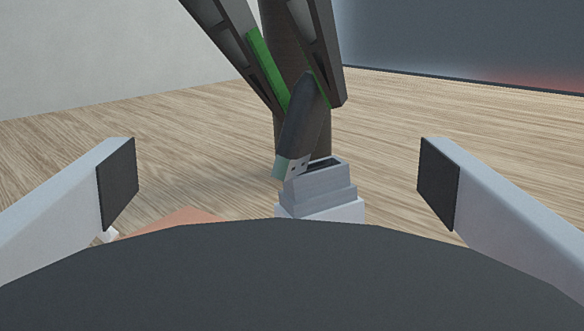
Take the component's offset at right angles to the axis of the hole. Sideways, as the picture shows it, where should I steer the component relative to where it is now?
Further right
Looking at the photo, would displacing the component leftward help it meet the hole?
No
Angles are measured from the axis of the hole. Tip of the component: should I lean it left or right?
Right.
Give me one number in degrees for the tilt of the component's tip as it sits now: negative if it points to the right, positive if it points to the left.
+21°
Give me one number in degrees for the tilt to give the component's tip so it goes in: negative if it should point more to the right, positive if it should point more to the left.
-21°
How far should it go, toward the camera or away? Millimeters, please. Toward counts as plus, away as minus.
-15.1 mm
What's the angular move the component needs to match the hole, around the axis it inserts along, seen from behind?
38 degrees clockwise
